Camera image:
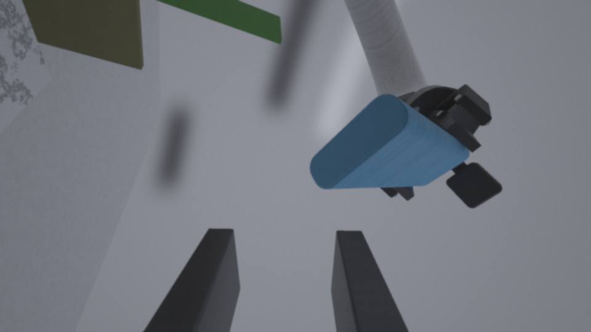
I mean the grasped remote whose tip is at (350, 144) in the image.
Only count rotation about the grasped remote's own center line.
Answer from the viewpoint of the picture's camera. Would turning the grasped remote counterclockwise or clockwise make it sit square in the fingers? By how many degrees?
counterclockwise, 4°
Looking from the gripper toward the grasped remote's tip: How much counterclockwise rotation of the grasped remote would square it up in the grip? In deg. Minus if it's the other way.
-4
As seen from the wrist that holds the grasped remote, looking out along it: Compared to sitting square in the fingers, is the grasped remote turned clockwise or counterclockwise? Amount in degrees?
counterclockwise, 4°
